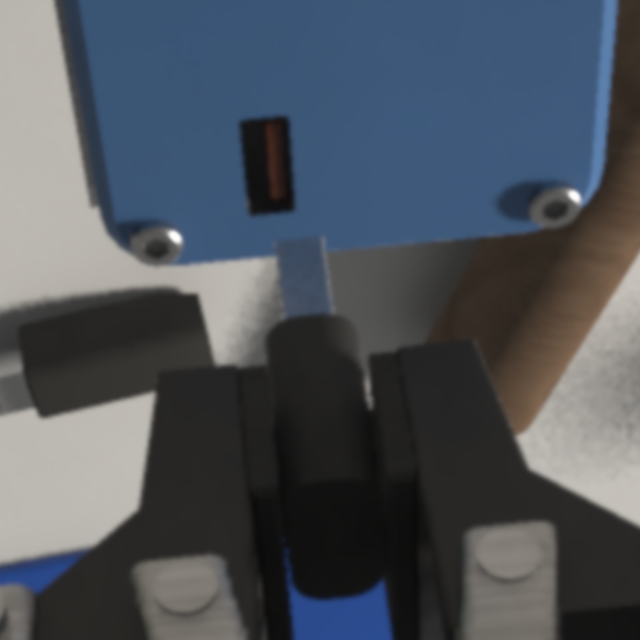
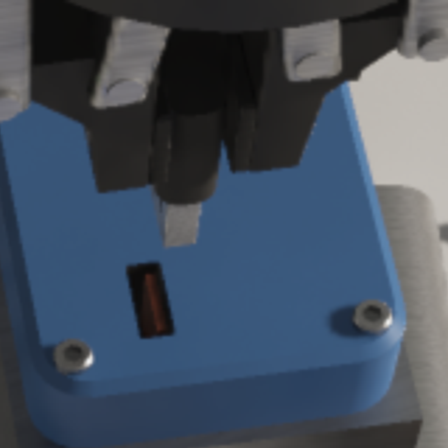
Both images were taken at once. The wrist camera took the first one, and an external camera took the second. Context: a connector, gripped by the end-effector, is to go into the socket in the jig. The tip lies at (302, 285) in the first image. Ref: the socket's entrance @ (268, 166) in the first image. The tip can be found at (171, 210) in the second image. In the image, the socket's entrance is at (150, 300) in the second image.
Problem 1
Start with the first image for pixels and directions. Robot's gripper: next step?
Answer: Shift the connector 1.9 mm left and 1.2 mm to the far side. Then slide it straight in.

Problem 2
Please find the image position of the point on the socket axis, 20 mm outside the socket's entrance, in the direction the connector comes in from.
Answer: (283, 301)

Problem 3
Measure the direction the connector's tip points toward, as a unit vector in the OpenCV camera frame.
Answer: [-0.08, -0.72, 0.69]

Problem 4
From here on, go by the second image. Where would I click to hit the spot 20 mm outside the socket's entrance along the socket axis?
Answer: (159, 217)

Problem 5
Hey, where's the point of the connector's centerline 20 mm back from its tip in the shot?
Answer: (182, 120)

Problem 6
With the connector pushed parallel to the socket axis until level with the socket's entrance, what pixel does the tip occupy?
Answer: (161, 291)

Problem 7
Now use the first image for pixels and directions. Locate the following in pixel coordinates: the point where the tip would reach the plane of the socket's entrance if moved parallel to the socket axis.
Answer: (285, 155)
